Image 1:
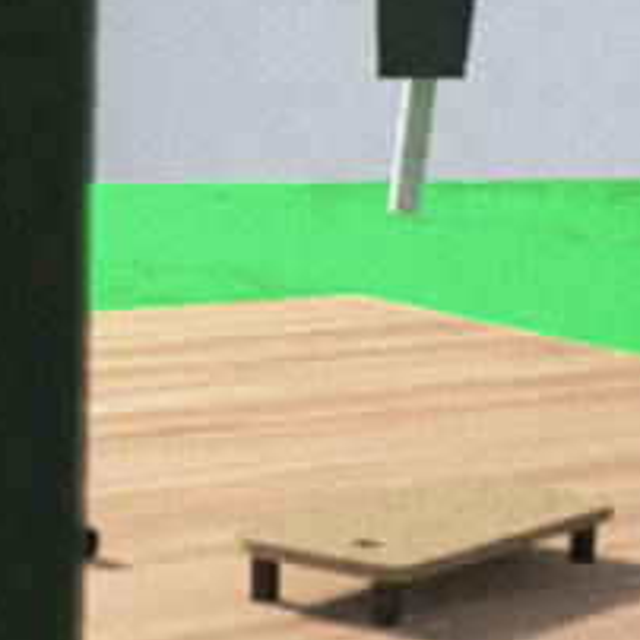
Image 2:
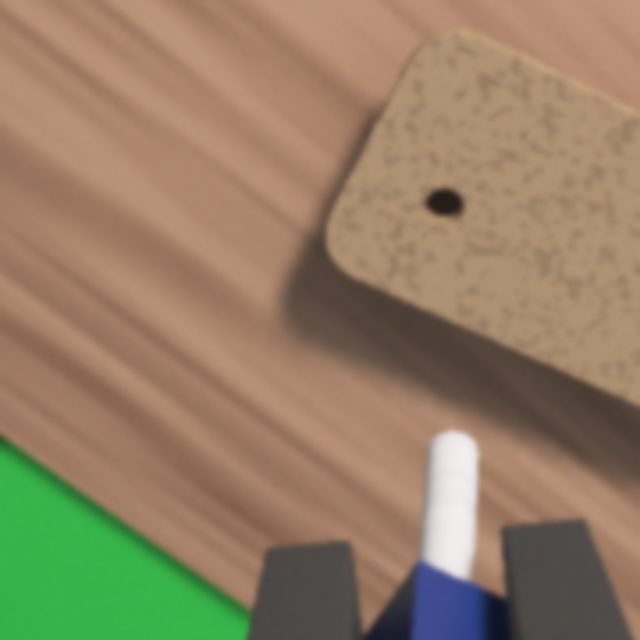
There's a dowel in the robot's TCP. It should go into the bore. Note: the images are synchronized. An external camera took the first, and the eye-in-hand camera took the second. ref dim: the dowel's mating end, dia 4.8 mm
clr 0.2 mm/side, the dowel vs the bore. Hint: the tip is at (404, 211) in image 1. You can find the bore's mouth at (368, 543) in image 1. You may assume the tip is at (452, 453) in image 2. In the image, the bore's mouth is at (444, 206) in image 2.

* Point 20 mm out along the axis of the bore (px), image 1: (373, 422)
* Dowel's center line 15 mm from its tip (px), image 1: (416, 115)
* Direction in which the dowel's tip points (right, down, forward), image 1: [-0.16, 0.90, 0.40]
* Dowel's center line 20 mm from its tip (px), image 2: (444, 590)
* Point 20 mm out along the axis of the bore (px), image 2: (445, 273)
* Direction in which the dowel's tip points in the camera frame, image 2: [0.01, -0.63, 0.78]
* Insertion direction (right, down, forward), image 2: [-0.04, -0.55, 0.83]
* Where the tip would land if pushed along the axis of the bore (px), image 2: (446, 233)
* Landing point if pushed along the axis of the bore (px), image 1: (390, 545)
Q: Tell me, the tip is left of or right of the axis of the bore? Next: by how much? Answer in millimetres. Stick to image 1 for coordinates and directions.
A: Right, 4 mm
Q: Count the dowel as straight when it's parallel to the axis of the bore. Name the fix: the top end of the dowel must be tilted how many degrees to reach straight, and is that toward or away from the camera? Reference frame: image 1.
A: 3 degrees away from the camera
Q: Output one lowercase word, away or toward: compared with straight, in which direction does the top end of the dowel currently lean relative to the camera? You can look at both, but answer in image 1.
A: toward
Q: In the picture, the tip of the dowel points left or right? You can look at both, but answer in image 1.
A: left
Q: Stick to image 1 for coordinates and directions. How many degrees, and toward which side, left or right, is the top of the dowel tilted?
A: 5 degrees, right
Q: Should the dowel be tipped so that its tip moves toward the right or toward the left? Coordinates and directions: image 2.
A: Its tip should move toward the left.
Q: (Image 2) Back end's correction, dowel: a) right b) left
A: a
